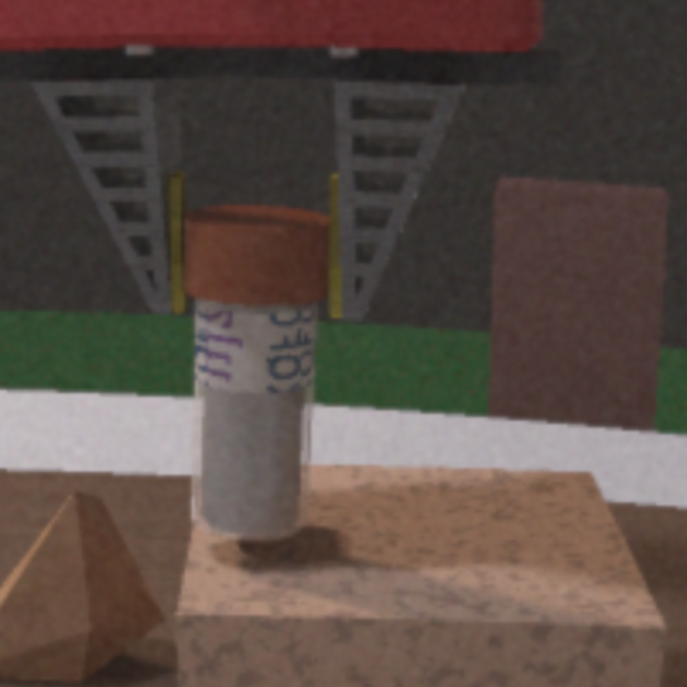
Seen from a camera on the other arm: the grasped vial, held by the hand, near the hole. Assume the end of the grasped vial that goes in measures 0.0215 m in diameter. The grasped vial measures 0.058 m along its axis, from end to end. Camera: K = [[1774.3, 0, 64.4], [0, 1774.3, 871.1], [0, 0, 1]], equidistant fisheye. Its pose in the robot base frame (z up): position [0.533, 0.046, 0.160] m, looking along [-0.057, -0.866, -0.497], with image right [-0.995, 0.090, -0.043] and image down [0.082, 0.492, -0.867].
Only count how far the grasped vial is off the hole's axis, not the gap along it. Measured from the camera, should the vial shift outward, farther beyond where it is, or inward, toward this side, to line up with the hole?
Outward
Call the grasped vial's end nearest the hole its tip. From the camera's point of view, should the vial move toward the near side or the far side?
Toward the far side.
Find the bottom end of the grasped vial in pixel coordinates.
[249, 524]
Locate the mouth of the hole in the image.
[296, 543]
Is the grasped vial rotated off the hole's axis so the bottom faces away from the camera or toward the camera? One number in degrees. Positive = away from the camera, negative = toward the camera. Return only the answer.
1
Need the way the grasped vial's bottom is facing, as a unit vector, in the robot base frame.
[0.03, -0.02, -1.00]
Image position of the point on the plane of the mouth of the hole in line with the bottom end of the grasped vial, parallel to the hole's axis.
[249, 554]
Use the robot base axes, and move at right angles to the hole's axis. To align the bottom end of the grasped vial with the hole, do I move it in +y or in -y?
-y
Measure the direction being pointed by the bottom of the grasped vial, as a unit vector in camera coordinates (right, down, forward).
[0.01, 0.86, 0.51]
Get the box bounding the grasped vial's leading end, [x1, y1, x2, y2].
[197, 507, 300, 542]
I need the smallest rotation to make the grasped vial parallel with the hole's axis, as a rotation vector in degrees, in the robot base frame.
[1, 2, 0]
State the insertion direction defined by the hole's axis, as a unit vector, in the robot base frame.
[0.00, 0.00, -1.00]
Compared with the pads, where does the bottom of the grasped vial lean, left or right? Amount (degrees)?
2° left
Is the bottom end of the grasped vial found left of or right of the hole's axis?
Left
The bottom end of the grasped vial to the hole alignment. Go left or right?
Right
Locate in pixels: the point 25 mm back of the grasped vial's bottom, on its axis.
[253, 395]
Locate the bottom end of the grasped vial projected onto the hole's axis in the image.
[296, 513]
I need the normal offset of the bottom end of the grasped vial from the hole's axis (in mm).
10.9
